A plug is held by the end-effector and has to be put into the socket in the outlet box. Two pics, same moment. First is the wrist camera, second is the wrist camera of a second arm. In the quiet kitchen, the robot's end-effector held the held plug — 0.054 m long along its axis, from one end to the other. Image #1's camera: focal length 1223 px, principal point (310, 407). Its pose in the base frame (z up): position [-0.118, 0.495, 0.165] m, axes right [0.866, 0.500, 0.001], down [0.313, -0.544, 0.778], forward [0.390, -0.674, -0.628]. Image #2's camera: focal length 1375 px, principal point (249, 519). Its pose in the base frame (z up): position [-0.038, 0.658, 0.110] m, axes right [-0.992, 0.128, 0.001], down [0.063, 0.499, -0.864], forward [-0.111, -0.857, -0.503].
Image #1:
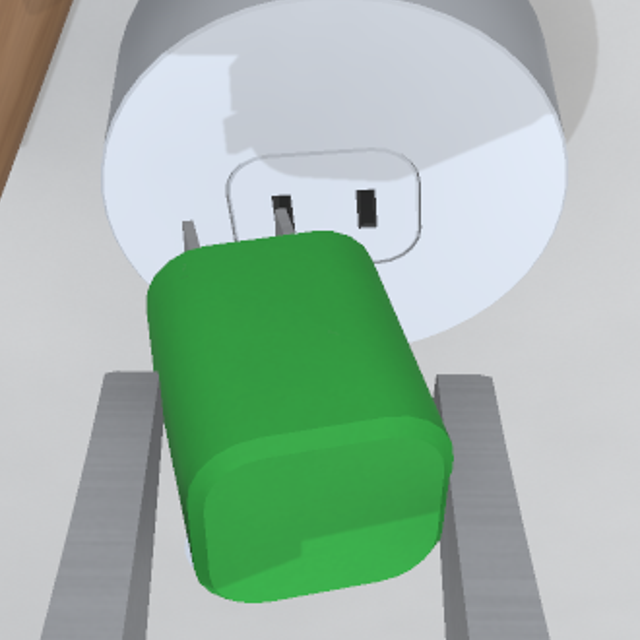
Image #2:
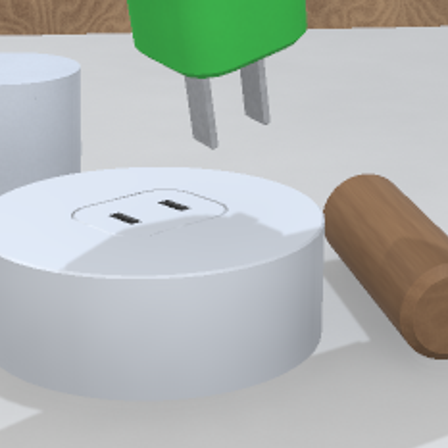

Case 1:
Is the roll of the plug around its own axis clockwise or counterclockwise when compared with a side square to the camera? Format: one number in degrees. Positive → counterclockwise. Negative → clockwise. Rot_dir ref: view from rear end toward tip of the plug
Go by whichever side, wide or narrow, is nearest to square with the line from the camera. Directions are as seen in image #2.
33
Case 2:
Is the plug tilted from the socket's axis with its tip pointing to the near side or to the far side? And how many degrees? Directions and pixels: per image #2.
13° to the far side
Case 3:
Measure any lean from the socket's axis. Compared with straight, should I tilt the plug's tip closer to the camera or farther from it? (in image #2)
Closer to the camera.
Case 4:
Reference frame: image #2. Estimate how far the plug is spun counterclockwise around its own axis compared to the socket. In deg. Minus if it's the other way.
-6
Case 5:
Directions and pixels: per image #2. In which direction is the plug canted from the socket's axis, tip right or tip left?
Right
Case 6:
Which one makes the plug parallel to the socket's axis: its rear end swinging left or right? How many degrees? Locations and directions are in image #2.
7° right
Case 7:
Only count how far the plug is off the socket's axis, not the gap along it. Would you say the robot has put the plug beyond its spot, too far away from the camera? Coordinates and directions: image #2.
No
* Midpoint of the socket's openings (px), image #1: (325, 211)
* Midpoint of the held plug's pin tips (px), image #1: (234, 232)
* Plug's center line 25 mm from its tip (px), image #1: (271, 350)
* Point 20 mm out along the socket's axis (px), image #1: (326, 307)
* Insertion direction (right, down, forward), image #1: [0.00, -0.78, 0.63]
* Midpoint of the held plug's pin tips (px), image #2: (232, 132)
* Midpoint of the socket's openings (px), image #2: (150, 211)
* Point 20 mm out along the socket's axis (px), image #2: (146, 111)
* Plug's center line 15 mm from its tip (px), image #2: (223, 59)
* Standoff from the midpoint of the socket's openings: 16 mm
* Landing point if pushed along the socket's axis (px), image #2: (232, 213)
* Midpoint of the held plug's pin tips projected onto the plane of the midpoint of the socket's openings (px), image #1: (238, 155)
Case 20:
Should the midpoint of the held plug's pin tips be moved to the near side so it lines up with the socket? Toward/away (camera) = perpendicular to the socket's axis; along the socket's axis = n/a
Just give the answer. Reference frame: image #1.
No
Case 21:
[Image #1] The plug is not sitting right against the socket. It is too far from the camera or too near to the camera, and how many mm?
Too near to the camera, by 11 mm.
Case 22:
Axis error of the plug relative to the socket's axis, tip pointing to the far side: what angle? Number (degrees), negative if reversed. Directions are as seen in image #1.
7
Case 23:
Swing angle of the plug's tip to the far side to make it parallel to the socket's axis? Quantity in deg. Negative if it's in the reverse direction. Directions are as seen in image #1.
-7
